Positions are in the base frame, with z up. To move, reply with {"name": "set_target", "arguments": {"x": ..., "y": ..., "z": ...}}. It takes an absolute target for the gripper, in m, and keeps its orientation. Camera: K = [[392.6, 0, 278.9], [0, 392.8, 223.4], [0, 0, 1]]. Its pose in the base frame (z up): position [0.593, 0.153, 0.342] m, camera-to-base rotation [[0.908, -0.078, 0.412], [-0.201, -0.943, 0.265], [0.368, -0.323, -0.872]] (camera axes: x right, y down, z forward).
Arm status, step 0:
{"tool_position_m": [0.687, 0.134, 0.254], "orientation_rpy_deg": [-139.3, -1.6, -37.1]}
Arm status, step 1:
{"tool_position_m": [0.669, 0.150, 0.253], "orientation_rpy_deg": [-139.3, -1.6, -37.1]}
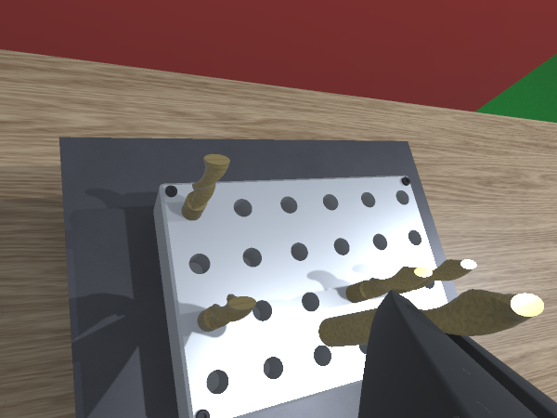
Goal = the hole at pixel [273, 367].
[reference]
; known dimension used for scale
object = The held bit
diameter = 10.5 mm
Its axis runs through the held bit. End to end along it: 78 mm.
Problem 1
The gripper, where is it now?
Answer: [0.669, 0.150, 0.253]
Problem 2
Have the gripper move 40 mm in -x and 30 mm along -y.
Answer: {"name": "set_target", "arguments": {"x": 0.629, "y": 0.120, "z": 0.253}}
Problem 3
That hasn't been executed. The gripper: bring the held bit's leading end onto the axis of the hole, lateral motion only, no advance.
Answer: {"name": "set_target", "arguments": {"x": 0.667, "y": 0.138, "z": 0.253}}
